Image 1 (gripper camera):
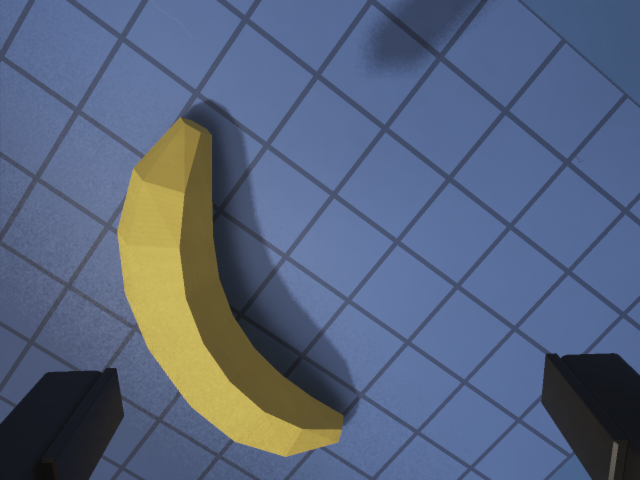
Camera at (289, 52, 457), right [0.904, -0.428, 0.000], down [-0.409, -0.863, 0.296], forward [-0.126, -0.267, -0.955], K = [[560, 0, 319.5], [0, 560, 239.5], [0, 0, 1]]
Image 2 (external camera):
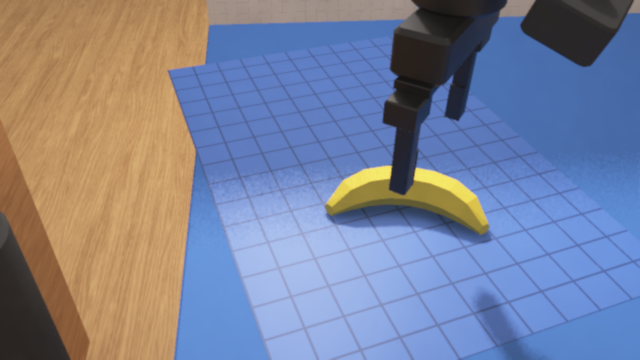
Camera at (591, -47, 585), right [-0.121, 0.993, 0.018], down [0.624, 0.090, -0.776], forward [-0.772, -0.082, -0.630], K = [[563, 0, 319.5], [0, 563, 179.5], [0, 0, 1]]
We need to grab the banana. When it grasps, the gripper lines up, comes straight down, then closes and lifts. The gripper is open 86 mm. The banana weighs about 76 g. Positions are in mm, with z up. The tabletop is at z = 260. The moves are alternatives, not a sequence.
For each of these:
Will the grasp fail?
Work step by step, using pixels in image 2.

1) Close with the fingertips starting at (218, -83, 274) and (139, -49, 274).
Open fingertips: (324, 186) and (368, 138)
Their height above the table: 14 mm
Way in: clear.
Between the pads: nothing. They close 4 mm to the side of it.
Answer: Yes

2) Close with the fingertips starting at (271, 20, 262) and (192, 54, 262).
Open fingertips: (446, 252) and (479, 191)
Their height above the table: 2 mm
Way in: clear.
The fingers overlap it by 24 mm from their tips.
Width at the pads: 30 mm
Once gripped, the pads press on it about 10° from head-on.
Weight: about 76 g
Center of mass: (408, 192), 52 mm horizontally from the middle of where it's gripped
The pads can hold that.
Answer: No

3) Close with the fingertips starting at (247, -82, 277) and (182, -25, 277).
Open fingertips: (321, 205) and (393, 164)
Their height above the table: 17 mm
Way in: clear.
The fingers overlap it by 12 mm from their tips.
They meet a corner or a slope.
That's too steep for friction to hold.
Answer: Yes

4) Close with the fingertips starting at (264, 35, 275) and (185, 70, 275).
Open fingertips: (467, 235) and (499, 177)
Their height above the table: 15 mm
Way in: clear.
The fingers overlap it by 7 mm from their tips.
They meet a corner or a slope.
That's too steep for friction to hold.
Answer: Yes

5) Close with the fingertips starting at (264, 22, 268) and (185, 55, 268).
Open fingertips: (448, 241) and (481, 182)
Their height above the table: 8 mm
Way in: clear.
The fingers overlap it by 18 mm from their tips.
Width at the pads: 29 mm
Once gripped, the pads press on it about 10° from head-on.
Weight: about 76 g
Center of mass: (408, 192), 51 mm horizontally from the middle of where it's gripped
The pads can hold that.
Answer: No

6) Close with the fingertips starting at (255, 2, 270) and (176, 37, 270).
Open fingertips: (423, 228) and (460, 172)
Their height above the table: 10 mm
Way in: clear.
The fingers overlap it by 19 mm from their tips.
Width at the pads: 32 mm
Once gripped, the pads press on it head-on.
Weight: about 76 g
Center of mass: (408, 192), 30 mm horizontally from the middle of where it's gripped
The pads can hold that.
Answer: No
